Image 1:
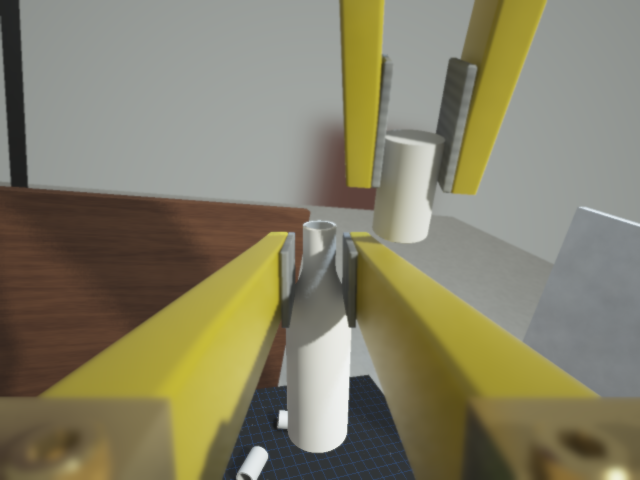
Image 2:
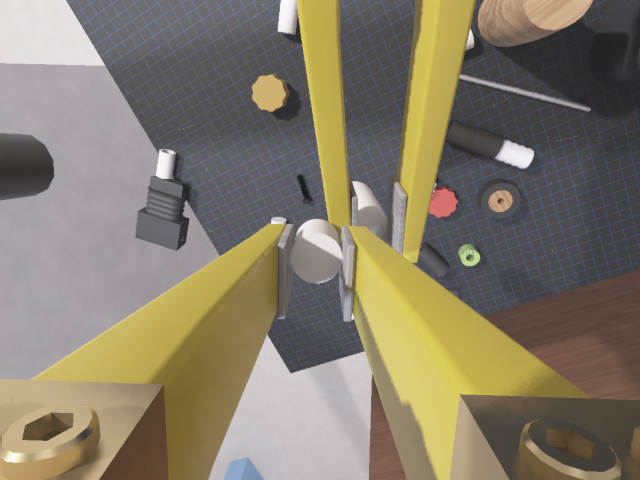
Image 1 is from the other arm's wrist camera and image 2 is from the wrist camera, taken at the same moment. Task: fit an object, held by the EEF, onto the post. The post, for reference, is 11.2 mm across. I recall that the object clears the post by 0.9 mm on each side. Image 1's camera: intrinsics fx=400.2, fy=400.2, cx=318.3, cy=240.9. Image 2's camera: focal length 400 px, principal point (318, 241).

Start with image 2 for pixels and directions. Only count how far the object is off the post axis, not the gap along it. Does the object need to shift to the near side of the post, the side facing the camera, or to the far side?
far
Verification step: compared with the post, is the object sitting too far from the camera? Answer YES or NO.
NO
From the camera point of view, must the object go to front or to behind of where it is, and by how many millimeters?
To behind, 16 mm
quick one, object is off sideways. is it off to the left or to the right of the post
to the left
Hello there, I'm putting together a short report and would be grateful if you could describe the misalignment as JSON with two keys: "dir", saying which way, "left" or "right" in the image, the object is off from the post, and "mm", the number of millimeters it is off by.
{"dir": "left", "mm": 21}
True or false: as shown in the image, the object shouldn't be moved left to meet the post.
True
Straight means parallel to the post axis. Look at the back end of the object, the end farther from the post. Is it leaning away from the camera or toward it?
Toward it
